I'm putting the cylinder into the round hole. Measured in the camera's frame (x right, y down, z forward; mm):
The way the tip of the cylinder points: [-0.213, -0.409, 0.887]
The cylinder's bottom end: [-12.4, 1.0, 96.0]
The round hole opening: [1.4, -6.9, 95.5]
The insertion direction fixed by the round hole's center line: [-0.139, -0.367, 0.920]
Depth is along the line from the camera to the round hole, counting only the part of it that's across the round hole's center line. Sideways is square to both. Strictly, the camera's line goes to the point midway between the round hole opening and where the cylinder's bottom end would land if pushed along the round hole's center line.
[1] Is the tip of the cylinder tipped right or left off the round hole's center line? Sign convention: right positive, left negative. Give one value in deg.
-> -3.6
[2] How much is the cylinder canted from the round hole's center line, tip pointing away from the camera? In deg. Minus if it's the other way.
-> -3.8
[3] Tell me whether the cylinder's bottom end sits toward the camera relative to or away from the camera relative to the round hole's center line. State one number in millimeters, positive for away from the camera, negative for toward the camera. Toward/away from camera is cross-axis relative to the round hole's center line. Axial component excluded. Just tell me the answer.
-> 4.4
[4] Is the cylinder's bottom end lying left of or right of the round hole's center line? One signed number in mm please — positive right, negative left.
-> -15.4
